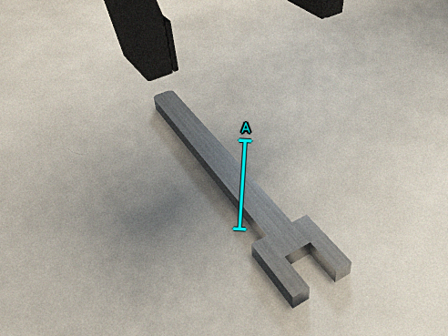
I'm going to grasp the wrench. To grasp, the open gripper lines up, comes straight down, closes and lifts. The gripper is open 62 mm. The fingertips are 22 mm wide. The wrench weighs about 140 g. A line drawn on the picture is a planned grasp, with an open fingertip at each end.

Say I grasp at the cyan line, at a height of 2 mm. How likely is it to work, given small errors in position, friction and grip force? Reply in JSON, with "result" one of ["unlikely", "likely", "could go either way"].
{"result": "unlikely"}
